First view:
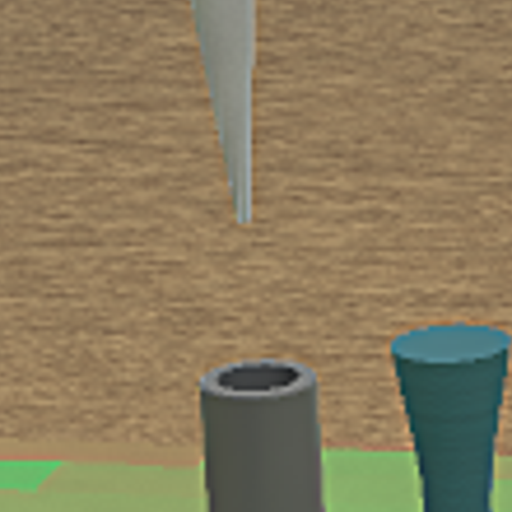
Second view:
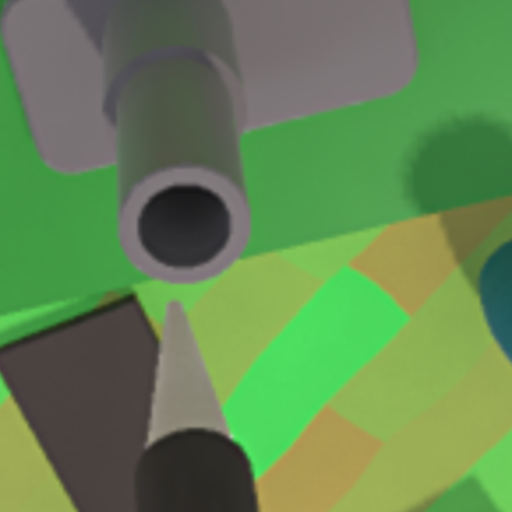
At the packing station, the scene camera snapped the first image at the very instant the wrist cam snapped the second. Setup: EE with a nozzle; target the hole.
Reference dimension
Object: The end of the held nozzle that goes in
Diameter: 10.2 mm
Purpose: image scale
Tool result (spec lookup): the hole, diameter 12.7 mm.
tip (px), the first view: (243, 220)
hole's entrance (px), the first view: (257, 377)
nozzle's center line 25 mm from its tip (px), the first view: (227, 58)
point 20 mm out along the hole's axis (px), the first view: (249, 252)
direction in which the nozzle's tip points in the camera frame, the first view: [0.14, 0.93, 0.33]
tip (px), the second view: (174, 307)
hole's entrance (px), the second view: (184, 226)
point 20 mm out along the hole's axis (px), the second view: (190, 295)
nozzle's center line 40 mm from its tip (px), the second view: (193, 480)
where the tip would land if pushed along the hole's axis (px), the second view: (168, 216)
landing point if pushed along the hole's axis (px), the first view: (253, 383)
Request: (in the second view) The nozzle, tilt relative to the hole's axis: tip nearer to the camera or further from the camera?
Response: further
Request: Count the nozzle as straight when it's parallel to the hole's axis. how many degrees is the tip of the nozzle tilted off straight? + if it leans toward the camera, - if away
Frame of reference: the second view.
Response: -2°
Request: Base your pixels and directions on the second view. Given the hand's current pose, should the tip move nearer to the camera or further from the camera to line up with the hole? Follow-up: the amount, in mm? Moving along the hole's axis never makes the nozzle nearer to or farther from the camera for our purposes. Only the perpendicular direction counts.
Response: further, 1.7 mm
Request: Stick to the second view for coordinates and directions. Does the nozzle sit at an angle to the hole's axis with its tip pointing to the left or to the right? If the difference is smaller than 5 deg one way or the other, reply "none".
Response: none
